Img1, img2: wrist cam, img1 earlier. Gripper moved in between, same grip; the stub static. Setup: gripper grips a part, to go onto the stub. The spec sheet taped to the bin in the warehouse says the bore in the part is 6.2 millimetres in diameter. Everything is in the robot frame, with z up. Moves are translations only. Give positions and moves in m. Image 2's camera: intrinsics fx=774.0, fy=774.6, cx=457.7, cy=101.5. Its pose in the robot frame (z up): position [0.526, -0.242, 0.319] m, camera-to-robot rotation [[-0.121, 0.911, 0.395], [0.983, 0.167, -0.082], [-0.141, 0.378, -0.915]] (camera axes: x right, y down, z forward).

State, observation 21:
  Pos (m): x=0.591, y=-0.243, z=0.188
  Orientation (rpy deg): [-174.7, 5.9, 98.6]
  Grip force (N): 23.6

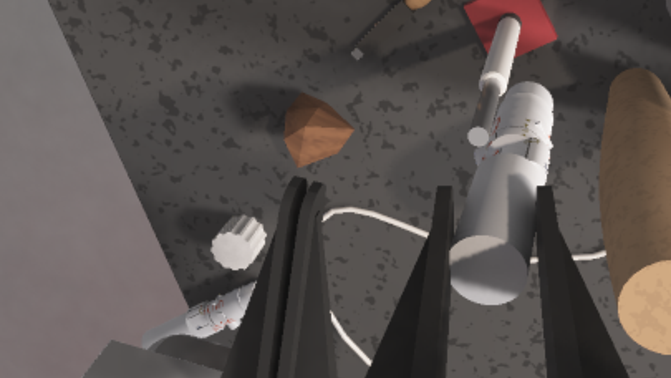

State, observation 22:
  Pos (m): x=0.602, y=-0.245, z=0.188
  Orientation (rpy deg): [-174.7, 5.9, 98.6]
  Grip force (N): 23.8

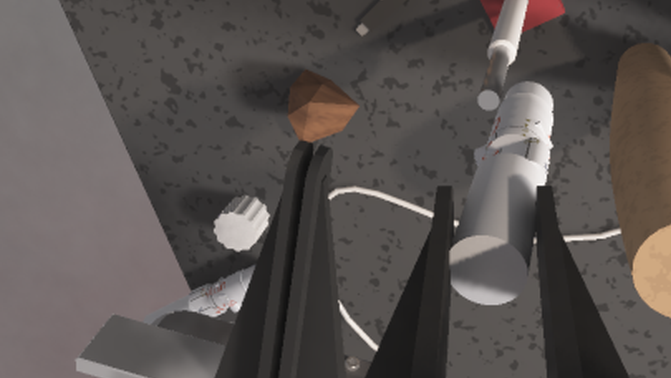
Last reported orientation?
[-174.7, 5.9, 98.6]
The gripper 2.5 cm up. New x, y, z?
x=0.602, y=-0.245, z=0.213
